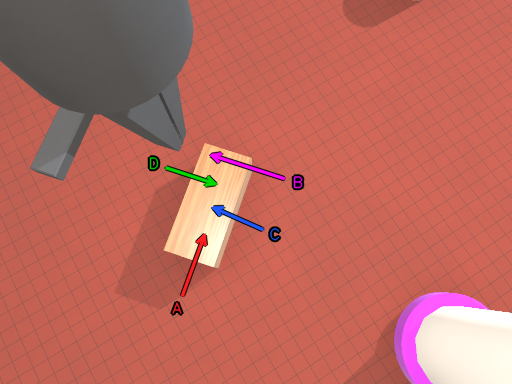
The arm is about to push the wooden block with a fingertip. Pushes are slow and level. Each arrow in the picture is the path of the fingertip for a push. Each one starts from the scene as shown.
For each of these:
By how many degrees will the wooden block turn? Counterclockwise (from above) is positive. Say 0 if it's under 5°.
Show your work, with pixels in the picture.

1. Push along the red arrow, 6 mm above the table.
Center of mass: (211, 207)
Path: (182, 295) to (204, 235)
The line of the push goes through the center of mass.
That leaves almost no lever to turn it.
Answer: 0

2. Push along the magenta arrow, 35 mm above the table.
Center of mass: (211, 207)
Path: (283, 178) to (211, 155)
Looking along the push, its line passes 42 mm right of the center of mass.
Pushing on the right turns it counterclockwise.
Answer: 36
